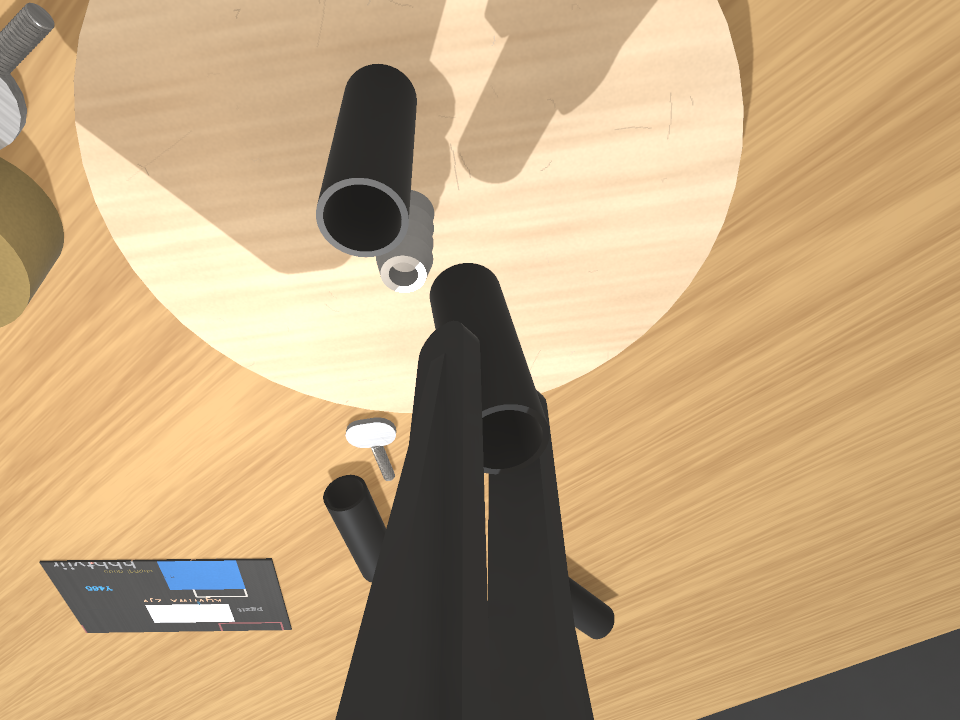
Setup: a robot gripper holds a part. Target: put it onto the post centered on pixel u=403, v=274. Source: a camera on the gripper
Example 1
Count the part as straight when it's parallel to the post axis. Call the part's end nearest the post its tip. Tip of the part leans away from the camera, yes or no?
Yes
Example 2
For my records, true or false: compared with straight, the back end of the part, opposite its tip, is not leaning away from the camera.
True
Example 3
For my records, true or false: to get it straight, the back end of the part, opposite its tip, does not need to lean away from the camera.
False
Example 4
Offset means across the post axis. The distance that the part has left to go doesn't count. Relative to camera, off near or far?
Far
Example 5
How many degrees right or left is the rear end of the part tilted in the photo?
7° right.
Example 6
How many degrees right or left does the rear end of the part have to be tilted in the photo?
7° left.
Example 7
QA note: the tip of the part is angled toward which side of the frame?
Left
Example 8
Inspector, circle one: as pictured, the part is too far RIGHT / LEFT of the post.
Right
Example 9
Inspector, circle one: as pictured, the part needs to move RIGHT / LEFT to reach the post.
Left
